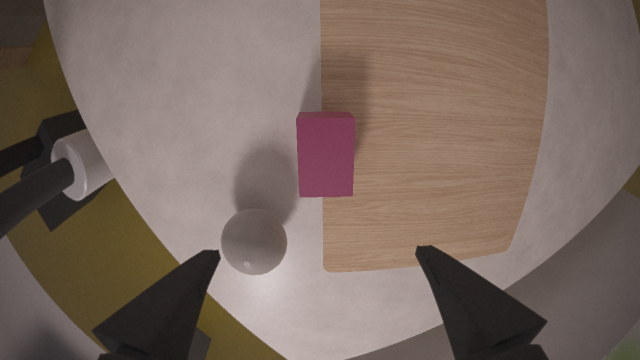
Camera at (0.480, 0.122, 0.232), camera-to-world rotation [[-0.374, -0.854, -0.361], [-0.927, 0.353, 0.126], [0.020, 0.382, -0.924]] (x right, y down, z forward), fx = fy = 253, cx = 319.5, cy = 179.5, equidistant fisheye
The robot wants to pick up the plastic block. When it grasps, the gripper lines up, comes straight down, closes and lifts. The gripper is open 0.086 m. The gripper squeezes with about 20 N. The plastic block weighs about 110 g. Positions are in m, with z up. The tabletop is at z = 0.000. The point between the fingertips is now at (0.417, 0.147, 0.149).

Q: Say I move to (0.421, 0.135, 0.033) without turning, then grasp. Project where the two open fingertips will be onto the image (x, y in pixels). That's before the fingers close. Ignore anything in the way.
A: (275, 155) and (379, 154)

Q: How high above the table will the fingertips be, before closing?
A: 0.033 m

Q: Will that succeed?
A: Yes.
